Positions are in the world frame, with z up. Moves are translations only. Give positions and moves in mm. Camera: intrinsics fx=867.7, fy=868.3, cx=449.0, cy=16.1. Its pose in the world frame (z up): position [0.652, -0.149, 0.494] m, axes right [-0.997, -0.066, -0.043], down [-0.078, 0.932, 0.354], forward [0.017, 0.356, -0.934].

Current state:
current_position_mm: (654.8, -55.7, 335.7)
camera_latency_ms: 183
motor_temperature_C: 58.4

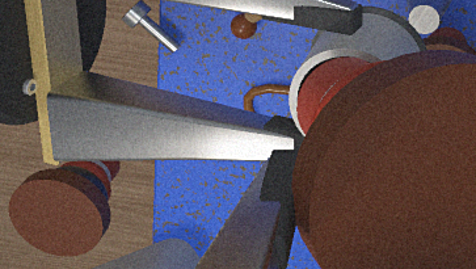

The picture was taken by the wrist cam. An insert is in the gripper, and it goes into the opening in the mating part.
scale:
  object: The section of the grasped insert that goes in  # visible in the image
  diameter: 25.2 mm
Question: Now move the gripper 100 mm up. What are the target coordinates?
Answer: (654.8, -55.7, 435.7)
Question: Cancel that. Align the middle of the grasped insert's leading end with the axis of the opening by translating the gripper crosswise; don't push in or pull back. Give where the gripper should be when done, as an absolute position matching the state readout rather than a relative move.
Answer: (654.4, -51.6, 335.7)
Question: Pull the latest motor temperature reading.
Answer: 58.4 C
